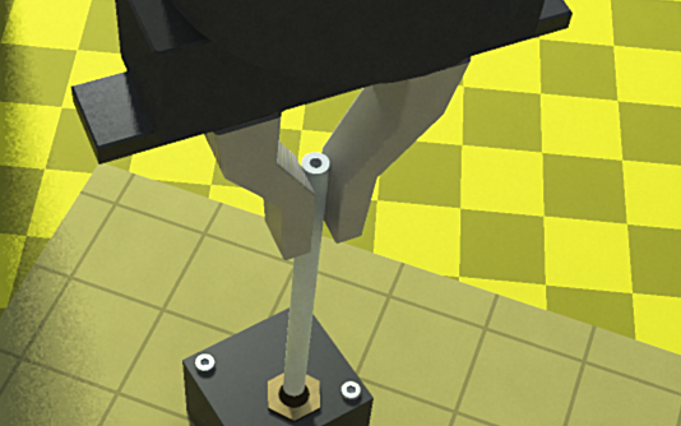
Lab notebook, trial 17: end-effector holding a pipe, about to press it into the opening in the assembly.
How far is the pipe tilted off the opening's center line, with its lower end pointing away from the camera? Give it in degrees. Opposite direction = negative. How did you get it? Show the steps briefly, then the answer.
If it were straight, the pipe would be seen about 30° from end-on
It's seen about 27° from end-on
Its rear end leans 30 - 27 = 3° toward the camera, so its lower end points away from the camera
=> +3
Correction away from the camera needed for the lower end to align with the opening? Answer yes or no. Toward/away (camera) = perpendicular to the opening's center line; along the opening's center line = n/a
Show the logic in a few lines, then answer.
Lower end at [293, 386], opening at [293, 394]
Gap along the axis ≈ 1.6 mm
Pushed straight in, it lands at [293, 388]
Its miss has a component of 5.5 px away from the camera
Scale that way ≈ 2.69 px/mm
Offset = 5.5 / 2.69 = 2.0 mm
=> No
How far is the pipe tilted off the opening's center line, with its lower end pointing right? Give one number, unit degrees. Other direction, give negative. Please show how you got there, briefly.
Lower end at [293, 386]
50 mm back along its center line: [301, 307]
If it were straight, that would be at [298, 301]
The difference has a component of 3.2 px right
At about 3.42 px/mm, that's 3.2 / 3.42 = 0.9 mm
Its rear end leans asin(0.9 / 50) = 1° that way, so its lower end points left
=> -1
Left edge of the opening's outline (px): [279, 393]
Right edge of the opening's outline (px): [308, 394]
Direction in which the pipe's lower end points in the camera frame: [-0.07, 0.55, 0.83]
